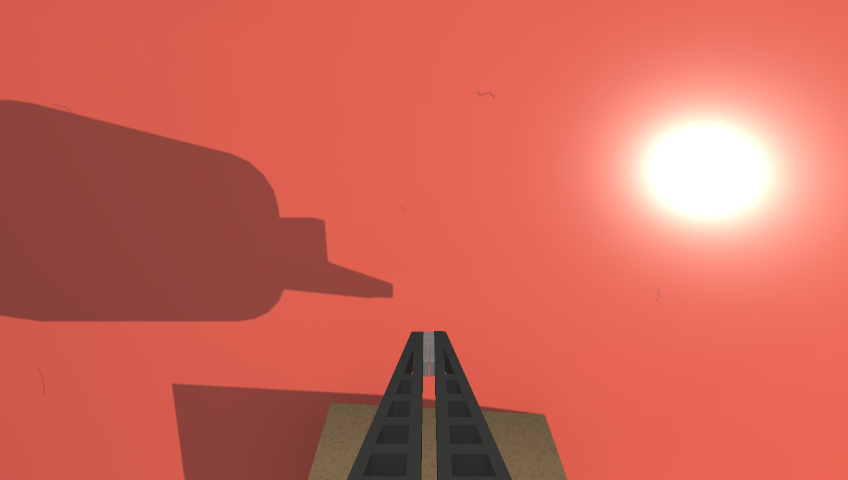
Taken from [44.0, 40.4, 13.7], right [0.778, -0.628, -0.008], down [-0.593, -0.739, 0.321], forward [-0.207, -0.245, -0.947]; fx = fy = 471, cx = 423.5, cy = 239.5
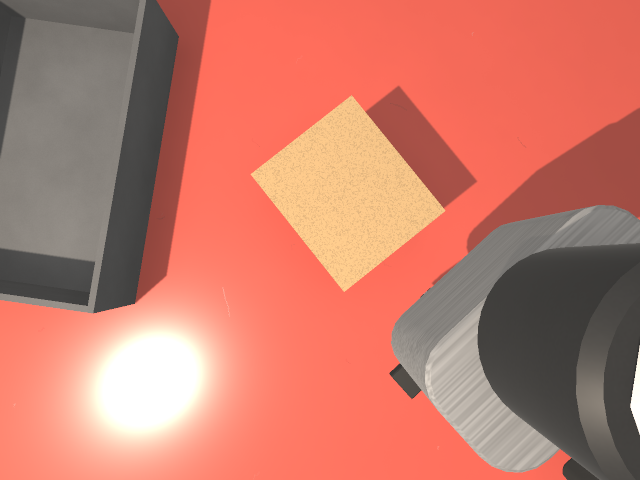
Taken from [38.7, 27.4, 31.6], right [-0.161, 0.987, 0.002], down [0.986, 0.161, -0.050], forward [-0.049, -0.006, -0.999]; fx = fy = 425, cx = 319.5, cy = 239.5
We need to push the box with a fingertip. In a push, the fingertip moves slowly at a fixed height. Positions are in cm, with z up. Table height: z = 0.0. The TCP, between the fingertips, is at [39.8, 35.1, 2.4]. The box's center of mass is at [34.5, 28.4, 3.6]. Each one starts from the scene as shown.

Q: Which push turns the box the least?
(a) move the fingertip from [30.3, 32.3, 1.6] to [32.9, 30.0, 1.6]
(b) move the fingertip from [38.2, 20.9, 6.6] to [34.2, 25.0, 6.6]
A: (a)
